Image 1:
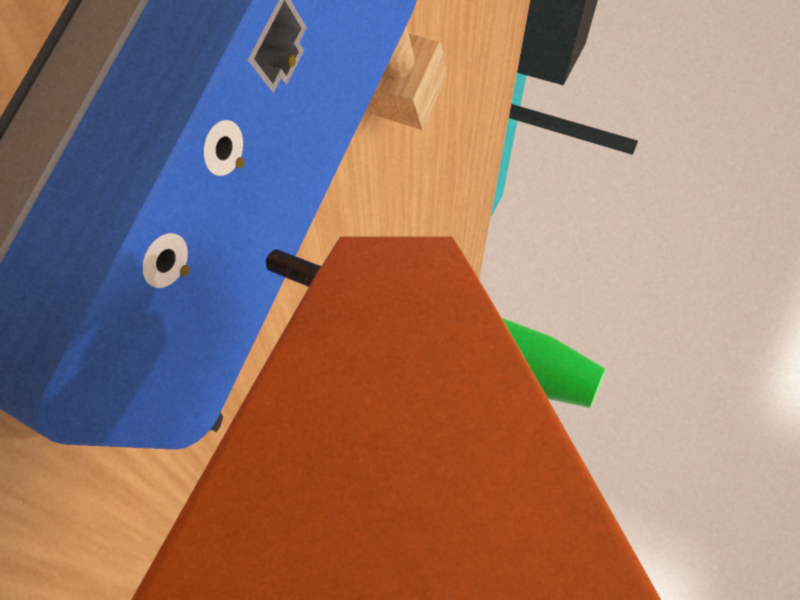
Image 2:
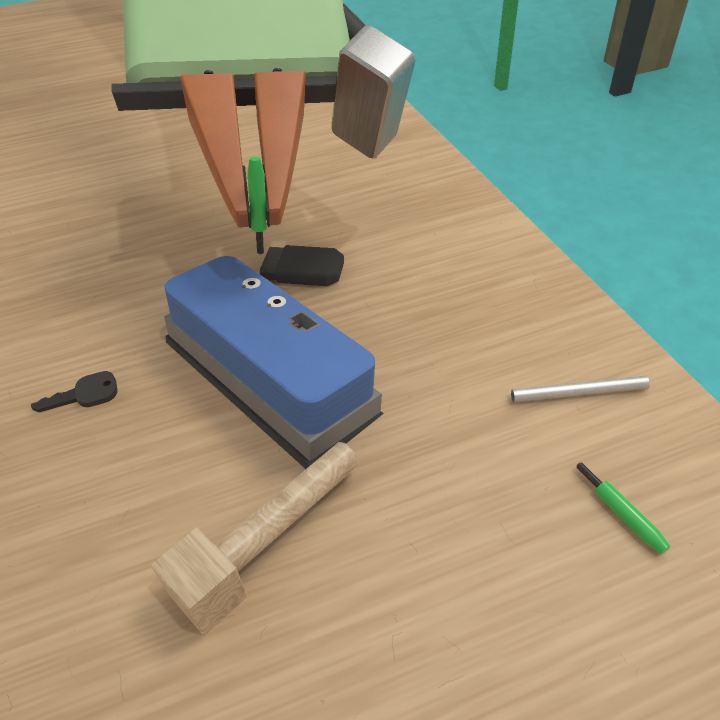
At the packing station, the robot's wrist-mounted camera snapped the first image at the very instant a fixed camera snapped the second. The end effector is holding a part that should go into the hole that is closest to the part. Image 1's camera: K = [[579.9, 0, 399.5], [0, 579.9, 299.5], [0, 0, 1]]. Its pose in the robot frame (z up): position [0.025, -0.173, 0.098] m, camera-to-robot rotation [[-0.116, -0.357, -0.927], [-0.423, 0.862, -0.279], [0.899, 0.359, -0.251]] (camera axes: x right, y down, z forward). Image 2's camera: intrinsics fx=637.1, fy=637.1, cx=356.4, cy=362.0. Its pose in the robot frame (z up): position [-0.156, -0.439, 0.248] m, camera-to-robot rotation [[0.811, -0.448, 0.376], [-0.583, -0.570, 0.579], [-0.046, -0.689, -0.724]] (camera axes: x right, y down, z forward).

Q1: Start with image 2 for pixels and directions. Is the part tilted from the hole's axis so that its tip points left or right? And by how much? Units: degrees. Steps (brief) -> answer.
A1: Tip at (260, 253)
30 mm back along its center line: (257, 197)
If it were straight, that would be at (255, 198)
The difference has a component of 1.7 px right
At about 2.14 px/mm, that's 1.7 / 2.14 = 0.8 mm
Its back end leans asin(0.8 / 30) = 2° that way, so its tip points left
=> 2° left

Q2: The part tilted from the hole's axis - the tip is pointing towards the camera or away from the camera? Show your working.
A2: If it were straight, the part would be seen about 57° from end-on
It's seen about 59° from end-on
Its back end leans 59 - 57 = 2° away from the camera, so its tip points towards the camera
=> towards

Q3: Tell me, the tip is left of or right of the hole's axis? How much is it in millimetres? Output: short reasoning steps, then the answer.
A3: Tip at (260, 253), hole at (251, 283)
Gap along the axis ≈ 20.1 mm
Pushed straight in, it lands at (263, 285)
Its miss has a component of 11.6 px right
Scale that way ≈ 1.93 px/mm
Offset = 11.6 / 1.93 = 6.0 mm
=> 6.0 mm right

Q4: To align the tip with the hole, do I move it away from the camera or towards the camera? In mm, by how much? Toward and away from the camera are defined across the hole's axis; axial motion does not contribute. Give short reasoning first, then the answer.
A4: Image 2: tip at (260, 253), hole at (251, 283)
Image 1: tip at (271, 259), hole at (165, 260)
Let g be the gap along the axis, d the offset away from image 2's camera, and s the offset to the right in image 2
s ≈ 6.0 mm
In image 2 it looks 14.5 mm out along the axis: 0.82 g + 0.58 d - 0.01 s = 14.5
In image 1 it looks 13.1 mm out along the axis: 0.74 g - 0.4 d - 0.53 s = 13.1
Solving: g = 20.2 mm, d = -3.4 mm
=> 3.4 mm away

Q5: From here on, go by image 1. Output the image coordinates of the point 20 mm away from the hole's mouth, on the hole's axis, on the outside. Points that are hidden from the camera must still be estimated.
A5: (262, 301)

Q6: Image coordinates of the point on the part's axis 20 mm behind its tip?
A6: (385, 304)

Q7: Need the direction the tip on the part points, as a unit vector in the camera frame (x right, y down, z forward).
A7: [-0.86, -0.33, 0.38]

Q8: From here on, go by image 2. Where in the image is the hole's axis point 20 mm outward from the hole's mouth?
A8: (248, 250)

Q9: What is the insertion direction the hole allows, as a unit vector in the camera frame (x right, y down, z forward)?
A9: [-0.03, 0.74, 0.68]

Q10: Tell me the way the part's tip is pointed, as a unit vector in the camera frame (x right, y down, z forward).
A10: [-0.05, 0.76, 0.65]

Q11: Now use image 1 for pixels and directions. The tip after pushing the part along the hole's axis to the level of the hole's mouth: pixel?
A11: (170, 220)
